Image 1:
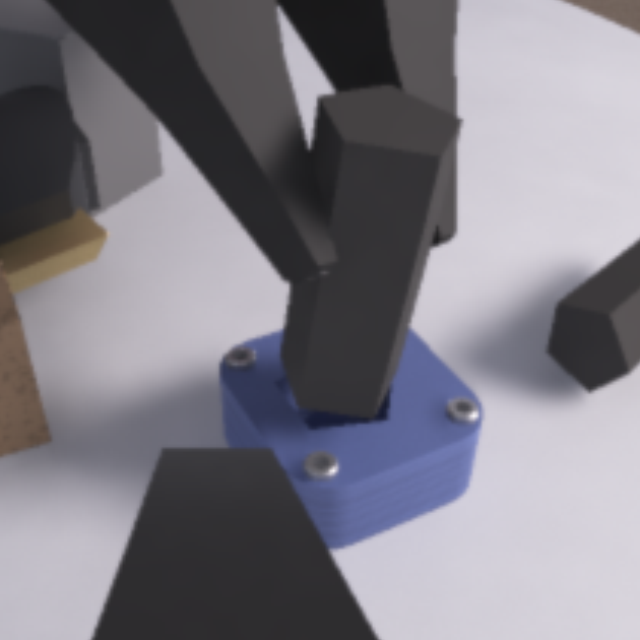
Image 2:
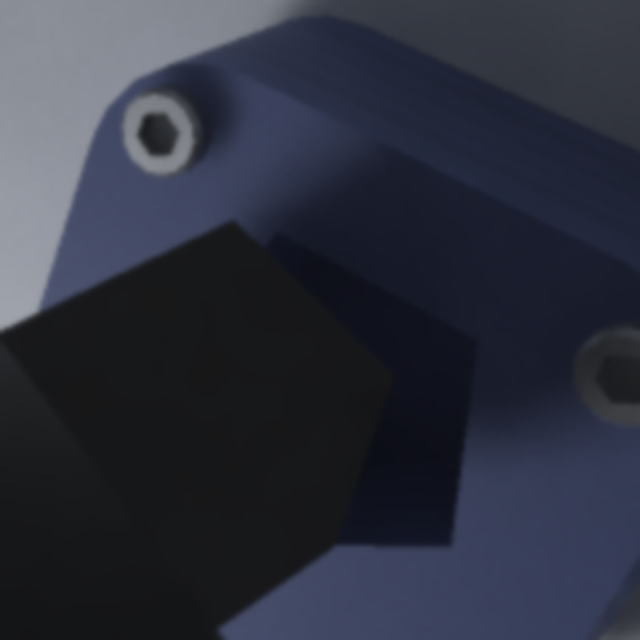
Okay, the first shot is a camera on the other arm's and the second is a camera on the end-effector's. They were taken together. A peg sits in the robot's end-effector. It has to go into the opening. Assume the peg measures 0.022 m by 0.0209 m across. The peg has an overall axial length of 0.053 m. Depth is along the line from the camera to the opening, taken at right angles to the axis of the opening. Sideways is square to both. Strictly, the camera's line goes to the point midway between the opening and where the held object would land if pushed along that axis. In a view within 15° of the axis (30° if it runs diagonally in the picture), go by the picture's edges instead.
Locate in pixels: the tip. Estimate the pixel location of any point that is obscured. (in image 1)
(337, 376)
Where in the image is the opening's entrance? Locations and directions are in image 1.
(338, 389)
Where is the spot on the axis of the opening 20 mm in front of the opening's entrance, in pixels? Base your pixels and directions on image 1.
(341, 303)
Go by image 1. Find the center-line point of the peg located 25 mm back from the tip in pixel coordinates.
(361, 266)
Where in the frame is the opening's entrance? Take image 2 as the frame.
(317, 409)
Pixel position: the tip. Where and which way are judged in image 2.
(239, 391)
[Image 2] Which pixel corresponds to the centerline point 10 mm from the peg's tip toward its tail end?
(139, 448)
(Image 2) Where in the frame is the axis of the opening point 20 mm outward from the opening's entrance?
(160, 524)
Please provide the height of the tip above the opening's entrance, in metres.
0.0065
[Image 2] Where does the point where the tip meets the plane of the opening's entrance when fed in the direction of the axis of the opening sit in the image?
(288, 359)
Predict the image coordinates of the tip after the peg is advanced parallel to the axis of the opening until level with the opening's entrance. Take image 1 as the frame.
(336, 402)
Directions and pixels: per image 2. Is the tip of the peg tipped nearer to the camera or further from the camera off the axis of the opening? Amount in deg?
8° nearer
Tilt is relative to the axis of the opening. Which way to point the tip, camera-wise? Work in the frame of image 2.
Away from the camera.
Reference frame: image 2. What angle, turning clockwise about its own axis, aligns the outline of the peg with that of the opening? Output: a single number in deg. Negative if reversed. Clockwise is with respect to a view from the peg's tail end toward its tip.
-14
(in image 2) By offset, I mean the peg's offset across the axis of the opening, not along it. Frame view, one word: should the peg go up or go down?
down
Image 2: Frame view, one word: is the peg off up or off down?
up
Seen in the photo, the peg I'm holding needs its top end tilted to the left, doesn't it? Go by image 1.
Yes
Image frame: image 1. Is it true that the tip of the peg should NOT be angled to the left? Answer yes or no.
yes
